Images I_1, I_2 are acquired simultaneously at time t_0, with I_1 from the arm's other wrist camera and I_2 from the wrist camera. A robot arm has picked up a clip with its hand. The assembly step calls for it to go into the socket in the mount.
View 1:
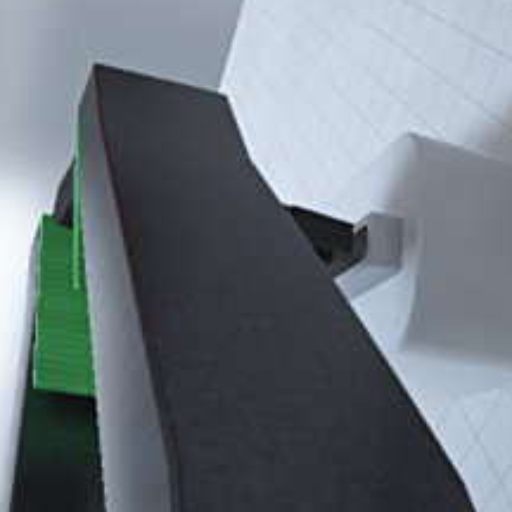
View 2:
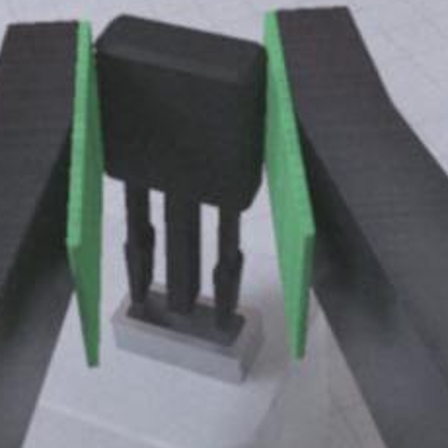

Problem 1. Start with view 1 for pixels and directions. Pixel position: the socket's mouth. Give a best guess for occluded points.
(344, 256)

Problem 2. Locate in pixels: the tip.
(330, 252)

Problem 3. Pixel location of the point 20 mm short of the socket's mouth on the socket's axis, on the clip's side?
(239, 233)

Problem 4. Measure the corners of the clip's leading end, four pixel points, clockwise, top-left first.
(310, 252), (353, 222), (353, 252), (308, 279)

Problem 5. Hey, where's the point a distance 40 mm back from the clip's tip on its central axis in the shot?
(116, 194)

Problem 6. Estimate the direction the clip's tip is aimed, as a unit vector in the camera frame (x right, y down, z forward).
[0.95, 0.26, 0.15]

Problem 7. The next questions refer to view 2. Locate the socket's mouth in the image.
(185, 316)

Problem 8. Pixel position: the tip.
(184, 303)

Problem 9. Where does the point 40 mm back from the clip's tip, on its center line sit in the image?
(181, 95)

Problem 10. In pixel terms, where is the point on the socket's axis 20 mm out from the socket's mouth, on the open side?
(169, 219)

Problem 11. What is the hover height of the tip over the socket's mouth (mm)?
2.9 mm

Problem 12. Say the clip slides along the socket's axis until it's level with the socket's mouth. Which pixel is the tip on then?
(186, 316)

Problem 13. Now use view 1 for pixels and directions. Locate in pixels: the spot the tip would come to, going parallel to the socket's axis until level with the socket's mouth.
(345, 255)

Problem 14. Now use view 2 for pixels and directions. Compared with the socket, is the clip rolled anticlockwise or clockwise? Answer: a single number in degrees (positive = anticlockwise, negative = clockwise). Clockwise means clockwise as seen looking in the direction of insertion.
3

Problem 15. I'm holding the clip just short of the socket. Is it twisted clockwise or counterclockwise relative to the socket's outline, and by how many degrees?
Counterclockwise, 3 degrees.

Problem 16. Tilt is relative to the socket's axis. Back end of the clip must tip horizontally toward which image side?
Left

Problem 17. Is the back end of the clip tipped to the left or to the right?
right

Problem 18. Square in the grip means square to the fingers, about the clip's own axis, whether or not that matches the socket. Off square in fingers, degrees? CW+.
+24°

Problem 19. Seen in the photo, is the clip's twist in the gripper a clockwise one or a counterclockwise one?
It's a clockwise twist.

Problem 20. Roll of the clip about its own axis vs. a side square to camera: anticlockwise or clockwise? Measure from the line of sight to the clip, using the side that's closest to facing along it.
Clockwise

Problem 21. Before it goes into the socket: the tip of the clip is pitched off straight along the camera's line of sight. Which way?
Away from the lens

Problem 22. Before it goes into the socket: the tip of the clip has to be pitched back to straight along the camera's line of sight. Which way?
Toward the lens

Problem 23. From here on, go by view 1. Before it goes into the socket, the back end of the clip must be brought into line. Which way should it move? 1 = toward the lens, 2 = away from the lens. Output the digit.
2

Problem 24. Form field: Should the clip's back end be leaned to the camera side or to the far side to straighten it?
The back end should be leaned 6° to the far side.
